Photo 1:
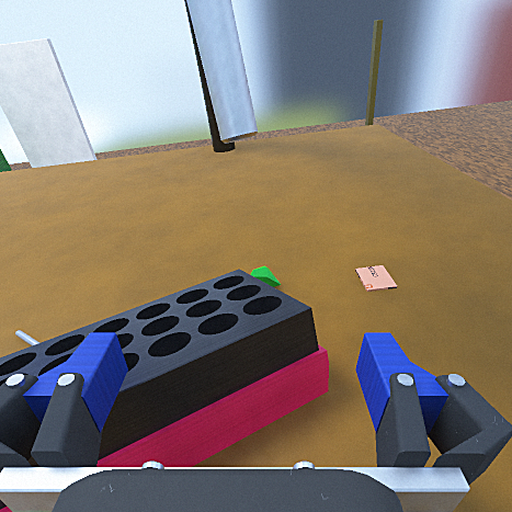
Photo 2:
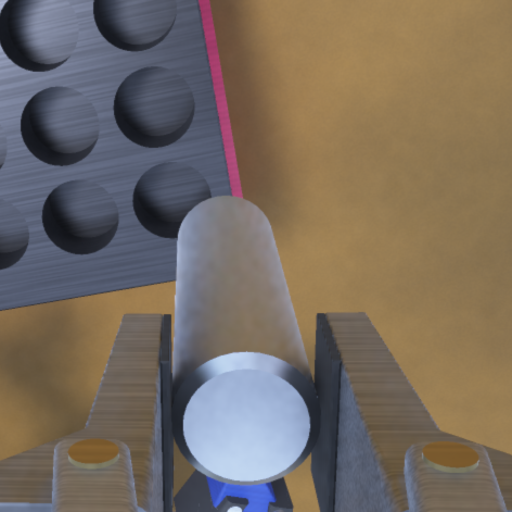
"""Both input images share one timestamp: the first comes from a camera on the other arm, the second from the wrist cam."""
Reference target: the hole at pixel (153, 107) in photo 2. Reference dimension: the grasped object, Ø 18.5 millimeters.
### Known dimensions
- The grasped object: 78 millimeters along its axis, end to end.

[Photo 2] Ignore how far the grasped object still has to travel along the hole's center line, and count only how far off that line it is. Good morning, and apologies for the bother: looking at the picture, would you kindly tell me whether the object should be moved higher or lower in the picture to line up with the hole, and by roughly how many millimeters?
Higher, by 12 mm
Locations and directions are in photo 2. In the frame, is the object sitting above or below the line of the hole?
Below
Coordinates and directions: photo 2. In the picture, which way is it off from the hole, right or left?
right
